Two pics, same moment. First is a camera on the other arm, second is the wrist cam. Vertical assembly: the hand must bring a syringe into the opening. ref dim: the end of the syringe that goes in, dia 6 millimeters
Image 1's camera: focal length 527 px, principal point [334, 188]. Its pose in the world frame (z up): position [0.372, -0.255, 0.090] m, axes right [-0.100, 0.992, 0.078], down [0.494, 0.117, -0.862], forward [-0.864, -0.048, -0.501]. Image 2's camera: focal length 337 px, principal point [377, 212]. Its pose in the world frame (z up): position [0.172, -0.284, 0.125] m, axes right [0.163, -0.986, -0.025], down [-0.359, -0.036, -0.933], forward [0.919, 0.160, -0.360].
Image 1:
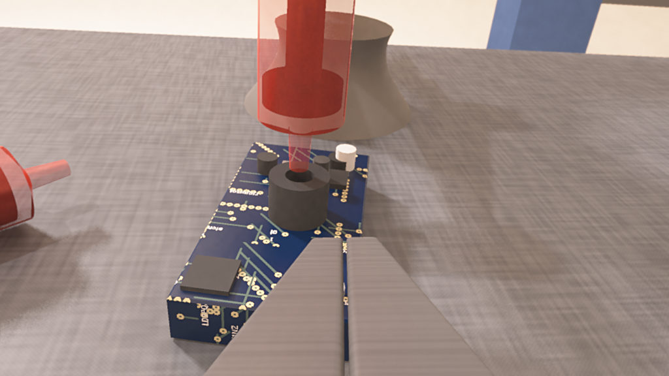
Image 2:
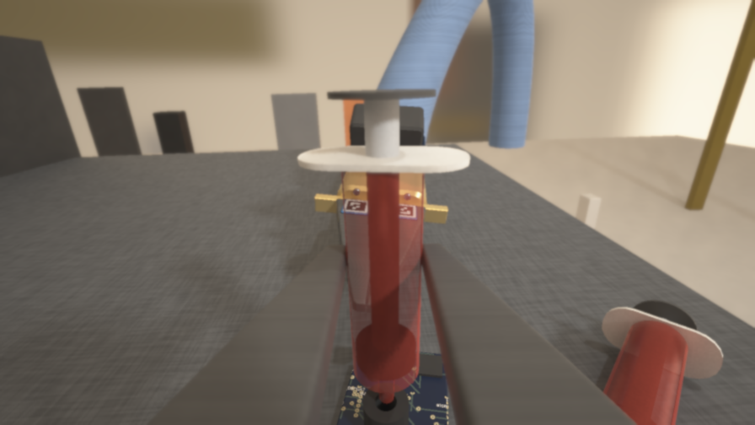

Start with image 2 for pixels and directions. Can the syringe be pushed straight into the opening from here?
Yes. It's lined up and straight, so guide it straight in.
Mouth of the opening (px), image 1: [299, 175]
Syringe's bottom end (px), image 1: [298, 167]
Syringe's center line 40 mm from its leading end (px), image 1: [306, 5]
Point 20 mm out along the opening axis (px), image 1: [303, 101]
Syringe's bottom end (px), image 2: [386, 397]
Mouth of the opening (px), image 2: [385, 401]
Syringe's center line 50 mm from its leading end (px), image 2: [384, 267]
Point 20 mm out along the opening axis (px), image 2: [384, 355]
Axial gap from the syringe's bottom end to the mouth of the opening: 2 mm
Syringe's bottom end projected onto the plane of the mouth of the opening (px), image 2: [386, 401]
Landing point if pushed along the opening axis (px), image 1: [298, 175]
